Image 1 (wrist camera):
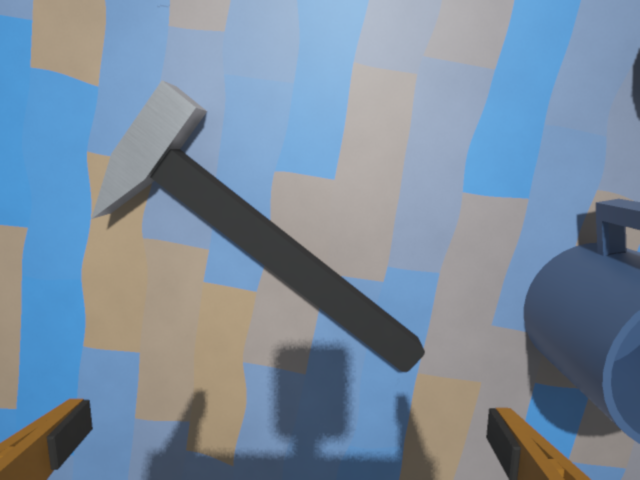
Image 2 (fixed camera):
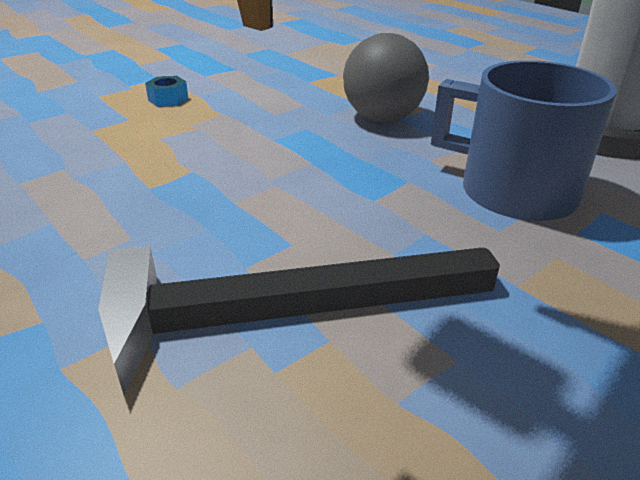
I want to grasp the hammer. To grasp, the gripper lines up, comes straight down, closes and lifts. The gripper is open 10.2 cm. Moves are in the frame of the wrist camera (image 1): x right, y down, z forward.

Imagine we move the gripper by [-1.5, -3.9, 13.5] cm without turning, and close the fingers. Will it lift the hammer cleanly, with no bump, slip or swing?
No

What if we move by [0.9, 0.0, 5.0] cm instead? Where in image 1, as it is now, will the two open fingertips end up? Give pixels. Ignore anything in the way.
[186, 360] and [460, 365]

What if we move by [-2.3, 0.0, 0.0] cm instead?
[2, 413] and [395, 422]
